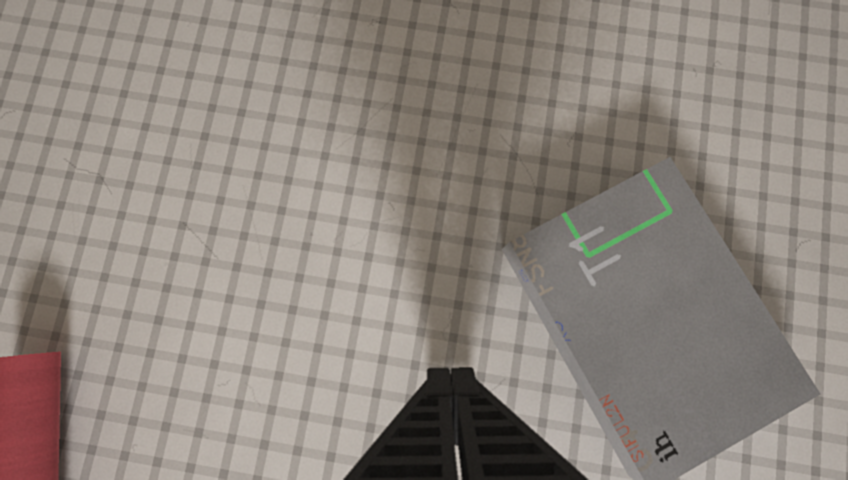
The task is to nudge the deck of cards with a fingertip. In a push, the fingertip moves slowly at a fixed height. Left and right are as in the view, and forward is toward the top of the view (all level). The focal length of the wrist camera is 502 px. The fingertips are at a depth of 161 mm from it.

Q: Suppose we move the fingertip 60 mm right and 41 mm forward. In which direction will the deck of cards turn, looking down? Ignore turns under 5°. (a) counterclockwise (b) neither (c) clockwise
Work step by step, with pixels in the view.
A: The push goes from (450, 391) to (630, 263).
In the view, it goes mostly right.
The center of mass is at (649, 316).
The push's line passes above the center of mass.
Pushing right, above the center of mass, turns it clockwise.
Answer: c
